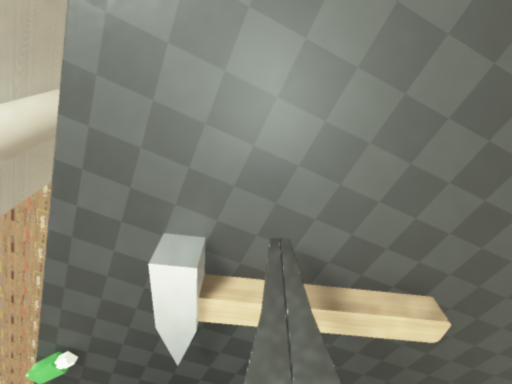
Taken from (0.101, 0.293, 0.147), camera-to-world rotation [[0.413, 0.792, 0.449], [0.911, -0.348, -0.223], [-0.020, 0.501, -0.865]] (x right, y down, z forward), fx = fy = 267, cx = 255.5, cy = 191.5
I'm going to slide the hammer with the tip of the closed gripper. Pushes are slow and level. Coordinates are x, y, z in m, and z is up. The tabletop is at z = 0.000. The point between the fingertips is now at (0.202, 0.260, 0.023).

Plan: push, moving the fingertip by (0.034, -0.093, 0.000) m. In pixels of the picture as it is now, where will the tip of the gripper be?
(178, 312)

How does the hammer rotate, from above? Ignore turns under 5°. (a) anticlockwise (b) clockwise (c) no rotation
a
